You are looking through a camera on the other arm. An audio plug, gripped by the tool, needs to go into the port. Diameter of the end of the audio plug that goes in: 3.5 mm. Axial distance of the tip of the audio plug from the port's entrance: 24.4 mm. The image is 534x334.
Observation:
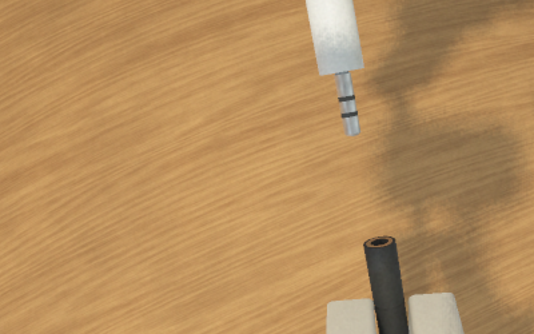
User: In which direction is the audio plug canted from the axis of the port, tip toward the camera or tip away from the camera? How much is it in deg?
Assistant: 0.0°
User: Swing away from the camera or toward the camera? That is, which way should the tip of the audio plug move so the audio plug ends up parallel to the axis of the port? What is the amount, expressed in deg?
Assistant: 0.0°
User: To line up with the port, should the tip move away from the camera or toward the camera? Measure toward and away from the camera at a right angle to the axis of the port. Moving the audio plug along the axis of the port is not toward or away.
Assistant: Toward
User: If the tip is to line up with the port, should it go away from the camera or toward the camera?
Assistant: Toward
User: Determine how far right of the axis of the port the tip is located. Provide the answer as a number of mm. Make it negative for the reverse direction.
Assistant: -2
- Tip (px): (353, 135)
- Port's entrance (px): (379, 242)
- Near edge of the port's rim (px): (379, 245)
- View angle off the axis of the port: 69.1°
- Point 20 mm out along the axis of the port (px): (364, 155)
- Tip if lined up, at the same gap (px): (361, 135)
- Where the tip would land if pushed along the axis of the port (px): (371, 239)
